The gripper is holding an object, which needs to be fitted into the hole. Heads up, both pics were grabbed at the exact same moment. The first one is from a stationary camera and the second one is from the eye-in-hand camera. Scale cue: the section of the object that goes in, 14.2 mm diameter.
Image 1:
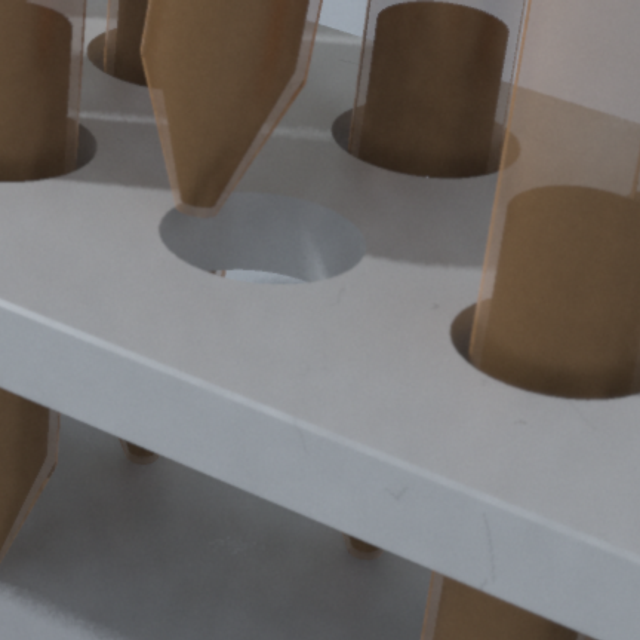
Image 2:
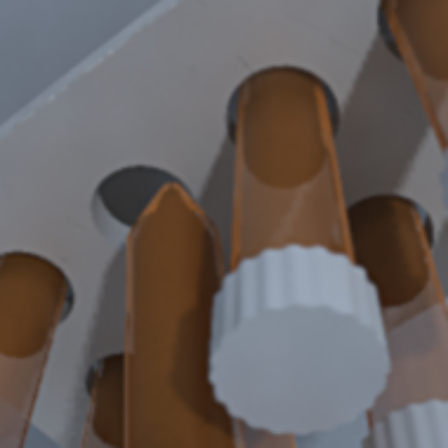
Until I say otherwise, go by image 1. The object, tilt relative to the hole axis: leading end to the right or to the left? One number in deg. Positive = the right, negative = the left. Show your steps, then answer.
Leading end at (196, 211)
10 mm back along its center line: (217, 98)
If it were straight, that would be at (206, 102)
The difference has a component of 10.6 px to the right
At about 11.87 px/mm, that's 10.6 / 11.87 = 0.9 mm
Its rear end leans asin(0.9 / 10) = 5° that way, so its leading end points to the left
Final answer: -5
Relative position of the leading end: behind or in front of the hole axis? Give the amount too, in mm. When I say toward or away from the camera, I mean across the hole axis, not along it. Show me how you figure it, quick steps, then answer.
Image 1: leading end at (196, 211), hole at (262, 236)
Image 2: leading end at (171, 191), hole at (143, 212)
Let g be the gap along the axis, d the offset away from image 1's camera, and s the offset to the right in image 1
s ≈ -5.9 mm
In image 1 it looks 1.6 mm out along the axis: 0.9 g + 0.43 d + 0.01 s = 1.6
In image 2 it looks 3.7 mm across the axis (right is positive): 0.99 d - 0.15 s = 3.7
Solving: g = 0.5 mm, d = 2.8 mm
Final answer: behind, 2.8 mm
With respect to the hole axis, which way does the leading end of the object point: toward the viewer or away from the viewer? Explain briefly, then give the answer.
If it were straight, the object would be seen about 65° from end-on
It's seen about 73° from end-on
Its rear end leans 73 - 65 = 8° away from the viewer, so its leading end points toward the viewer
Final answer: toward
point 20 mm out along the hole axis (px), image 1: (287, 11)
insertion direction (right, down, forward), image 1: [-0.06, 0.83, 0.55]
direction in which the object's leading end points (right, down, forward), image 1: [-0.16, 0.89, 0.43]
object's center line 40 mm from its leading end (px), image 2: (180, 385)
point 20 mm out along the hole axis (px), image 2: (129, 285)
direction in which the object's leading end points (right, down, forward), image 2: [-0.11, -0.55, 0.83]
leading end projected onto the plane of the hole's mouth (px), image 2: (171, 189)
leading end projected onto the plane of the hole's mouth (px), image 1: (195, 215)
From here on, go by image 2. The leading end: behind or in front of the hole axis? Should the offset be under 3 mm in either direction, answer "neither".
in front
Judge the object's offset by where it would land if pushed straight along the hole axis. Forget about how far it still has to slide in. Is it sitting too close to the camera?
Yes
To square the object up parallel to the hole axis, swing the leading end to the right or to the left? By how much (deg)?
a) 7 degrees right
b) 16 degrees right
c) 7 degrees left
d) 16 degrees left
a
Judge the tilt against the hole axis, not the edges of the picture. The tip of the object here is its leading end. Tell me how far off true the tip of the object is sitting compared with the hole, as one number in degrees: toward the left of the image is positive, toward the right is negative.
7°
